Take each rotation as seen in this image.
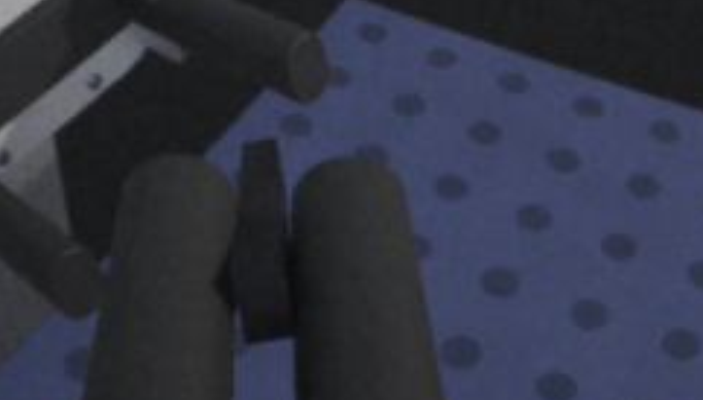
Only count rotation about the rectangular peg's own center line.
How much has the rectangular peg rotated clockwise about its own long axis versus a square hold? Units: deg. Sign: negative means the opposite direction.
-11
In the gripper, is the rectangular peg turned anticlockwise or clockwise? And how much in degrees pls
Anticlockwise, 11°
